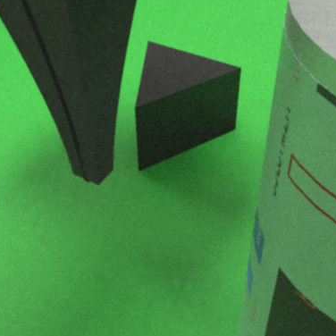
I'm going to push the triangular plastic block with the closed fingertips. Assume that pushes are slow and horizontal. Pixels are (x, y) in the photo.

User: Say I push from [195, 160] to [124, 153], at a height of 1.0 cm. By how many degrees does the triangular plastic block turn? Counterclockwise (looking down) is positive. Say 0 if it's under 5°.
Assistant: -22
